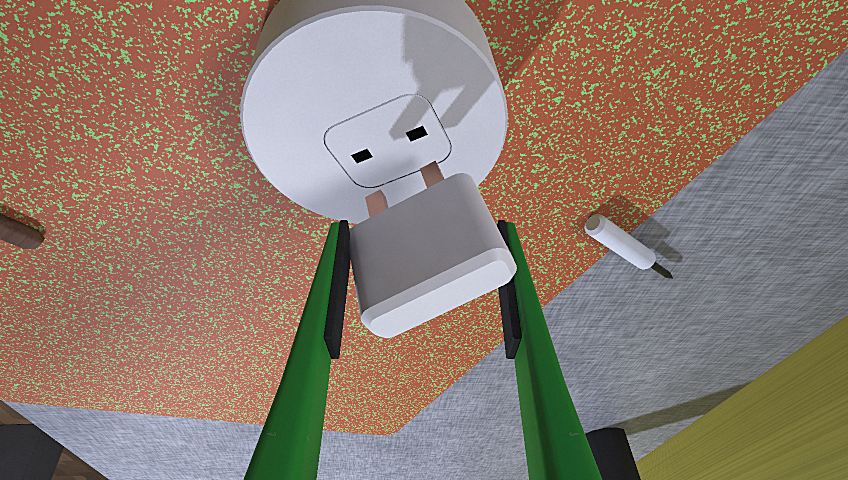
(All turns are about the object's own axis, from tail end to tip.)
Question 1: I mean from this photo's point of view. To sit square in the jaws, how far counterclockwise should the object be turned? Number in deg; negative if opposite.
-25
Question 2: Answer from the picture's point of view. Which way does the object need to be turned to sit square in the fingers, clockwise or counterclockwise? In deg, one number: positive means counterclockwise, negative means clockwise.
-25
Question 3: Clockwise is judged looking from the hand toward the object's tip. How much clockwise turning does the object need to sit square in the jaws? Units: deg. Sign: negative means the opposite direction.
25
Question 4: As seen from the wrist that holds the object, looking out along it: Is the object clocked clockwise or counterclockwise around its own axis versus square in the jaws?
Counterclockwise
